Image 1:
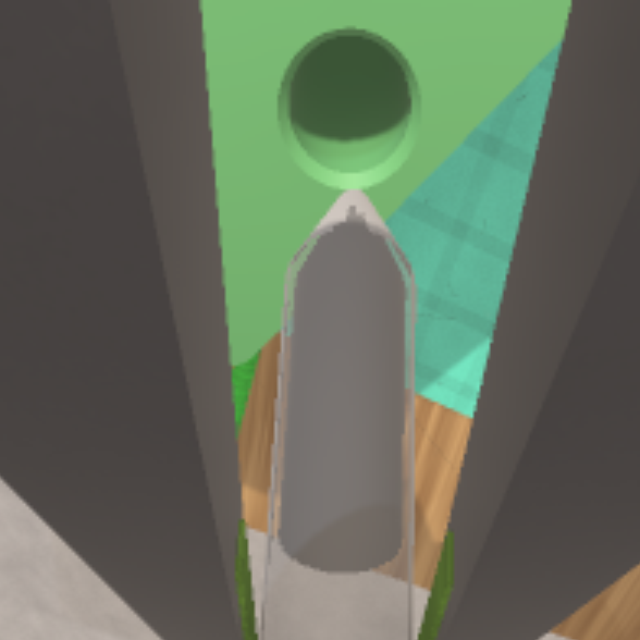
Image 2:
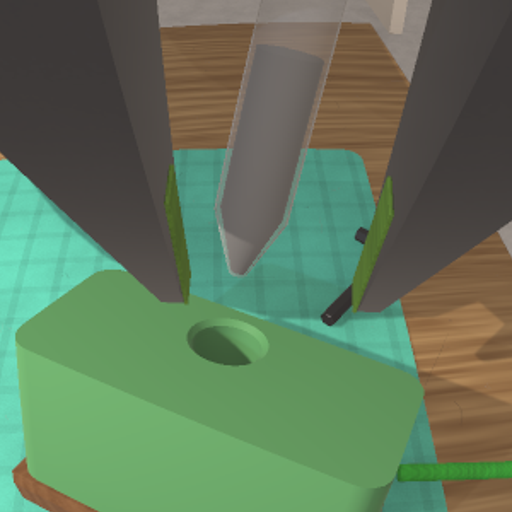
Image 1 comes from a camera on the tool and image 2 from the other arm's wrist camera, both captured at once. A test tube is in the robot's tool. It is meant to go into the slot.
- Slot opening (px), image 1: (349, 115)
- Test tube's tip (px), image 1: (353, 204)
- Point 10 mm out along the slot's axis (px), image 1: (347, 148)
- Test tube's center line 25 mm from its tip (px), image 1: (349, 309)
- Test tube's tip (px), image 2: (237, 272)
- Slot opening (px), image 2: (227, 340)
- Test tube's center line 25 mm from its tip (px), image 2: (254, 201)
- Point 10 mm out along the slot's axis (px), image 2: (231, 315)
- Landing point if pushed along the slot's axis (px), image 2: (227, 338)
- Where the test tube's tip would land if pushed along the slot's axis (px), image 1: (357, 117)

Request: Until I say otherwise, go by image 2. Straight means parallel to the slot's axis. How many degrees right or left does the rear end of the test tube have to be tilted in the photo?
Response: 3° left.
